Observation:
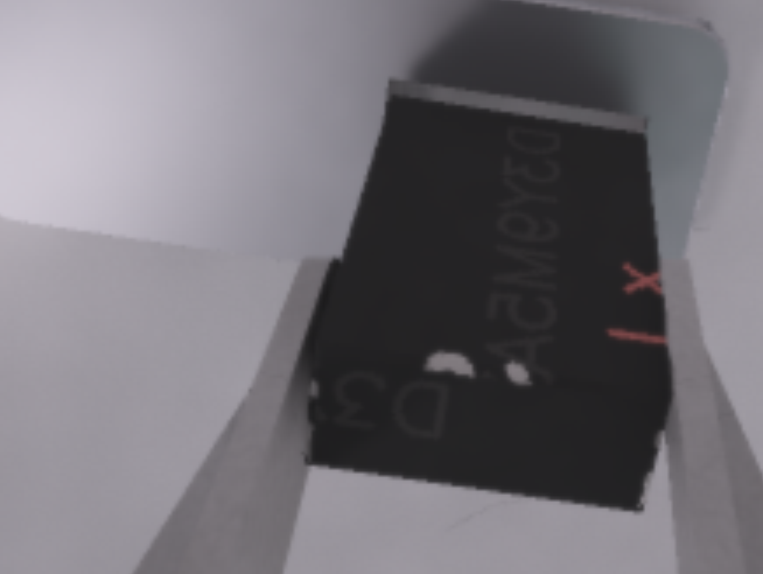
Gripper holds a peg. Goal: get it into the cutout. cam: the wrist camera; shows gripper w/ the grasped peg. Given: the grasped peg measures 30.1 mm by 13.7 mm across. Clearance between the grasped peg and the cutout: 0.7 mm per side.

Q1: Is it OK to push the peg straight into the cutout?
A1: Yes. It's lined up and straight, so push it straight in.

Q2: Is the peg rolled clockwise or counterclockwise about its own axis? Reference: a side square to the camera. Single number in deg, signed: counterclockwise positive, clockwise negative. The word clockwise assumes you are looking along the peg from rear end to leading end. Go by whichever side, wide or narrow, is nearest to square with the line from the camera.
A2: -4

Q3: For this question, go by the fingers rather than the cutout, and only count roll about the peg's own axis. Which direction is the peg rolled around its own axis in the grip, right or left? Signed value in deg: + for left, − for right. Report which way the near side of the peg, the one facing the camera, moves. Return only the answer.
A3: -10

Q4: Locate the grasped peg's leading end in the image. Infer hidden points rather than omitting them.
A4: (511, 159)

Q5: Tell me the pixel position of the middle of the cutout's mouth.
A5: (510, 151)

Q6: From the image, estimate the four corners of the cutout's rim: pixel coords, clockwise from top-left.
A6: (388, 78), (649, 117), (626, 220), (375, 183)

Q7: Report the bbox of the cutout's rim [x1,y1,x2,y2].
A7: [375, 78, 649, 220]

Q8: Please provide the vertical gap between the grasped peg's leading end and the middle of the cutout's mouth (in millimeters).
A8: 2.2 mm

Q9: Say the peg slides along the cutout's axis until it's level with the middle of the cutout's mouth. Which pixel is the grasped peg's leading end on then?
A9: (512, 148)

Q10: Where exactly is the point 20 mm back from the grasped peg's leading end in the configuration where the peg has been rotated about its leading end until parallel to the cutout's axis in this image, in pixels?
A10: (500, 277)
